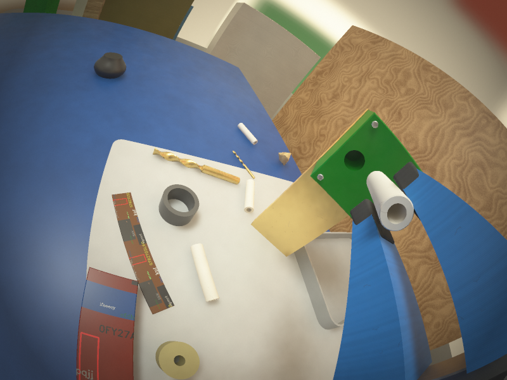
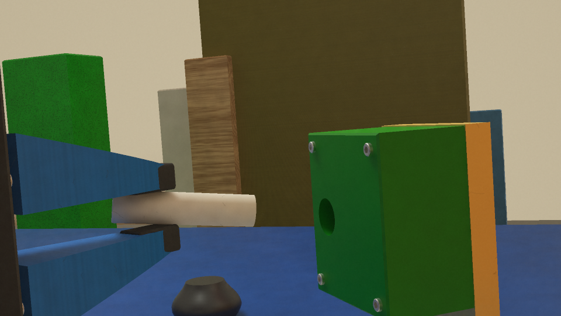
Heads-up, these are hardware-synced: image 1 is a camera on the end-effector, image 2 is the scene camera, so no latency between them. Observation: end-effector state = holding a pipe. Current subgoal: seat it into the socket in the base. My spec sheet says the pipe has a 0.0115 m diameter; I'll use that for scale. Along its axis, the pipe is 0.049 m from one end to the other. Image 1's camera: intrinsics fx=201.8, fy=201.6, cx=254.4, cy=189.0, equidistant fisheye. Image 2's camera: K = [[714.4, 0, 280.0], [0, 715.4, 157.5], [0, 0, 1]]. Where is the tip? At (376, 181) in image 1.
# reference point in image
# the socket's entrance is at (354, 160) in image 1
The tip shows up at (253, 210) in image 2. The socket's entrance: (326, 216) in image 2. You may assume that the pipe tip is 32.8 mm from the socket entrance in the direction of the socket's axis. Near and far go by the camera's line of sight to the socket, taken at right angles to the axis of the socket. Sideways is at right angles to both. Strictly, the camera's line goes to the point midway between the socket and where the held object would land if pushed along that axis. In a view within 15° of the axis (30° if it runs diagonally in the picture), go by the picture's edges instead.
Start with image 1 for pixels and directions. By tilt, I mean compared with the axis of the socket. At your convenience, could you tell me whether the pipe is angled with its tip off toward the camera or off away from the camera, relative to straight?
Away
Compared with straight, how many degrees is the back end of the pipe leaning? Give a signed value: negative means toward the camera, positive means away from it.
-11°
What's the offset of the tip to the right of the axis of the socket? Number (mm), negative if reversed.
10.4
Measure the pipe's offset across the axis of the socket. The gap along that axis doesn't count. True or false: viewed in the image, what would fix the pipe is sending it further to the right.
False
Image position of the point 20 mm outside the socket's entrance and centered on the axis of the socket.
(355, 170)
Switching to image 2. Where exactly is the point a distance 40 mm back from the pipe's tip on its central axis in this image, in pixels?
(139, 207)
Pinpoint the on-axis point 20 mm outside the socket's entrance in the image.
(278, 223)
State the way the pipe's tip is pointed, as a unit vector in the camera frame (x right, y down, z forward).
[0.97, 0.05, 0.23]
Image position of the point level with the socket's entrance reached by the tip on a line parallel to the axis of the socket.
(335, 200)
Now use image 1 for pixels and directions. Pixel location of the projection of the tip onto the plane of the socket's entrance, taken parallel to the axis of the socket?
(370, 163)
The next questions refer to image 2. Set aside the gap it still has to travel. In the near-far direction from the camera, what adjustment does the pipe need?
Move it farther from the camera.
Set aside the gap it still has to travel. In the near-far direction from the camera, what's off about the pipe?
It's too near the camera.
